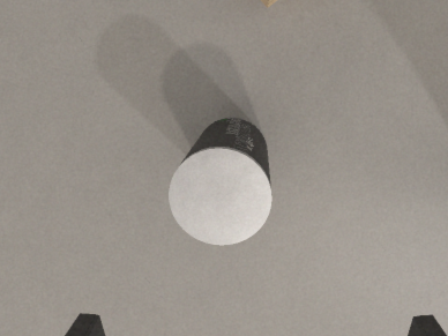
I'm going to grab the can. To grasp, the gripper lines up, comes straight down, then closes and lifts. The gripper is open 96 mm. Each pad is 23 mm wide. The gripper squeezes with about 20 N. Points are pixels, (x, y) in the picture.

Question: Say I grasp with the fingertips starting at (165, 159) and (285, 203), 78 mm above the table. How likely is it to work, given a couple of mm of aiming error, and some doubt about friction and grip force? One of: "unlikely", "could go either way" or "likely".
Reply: likely
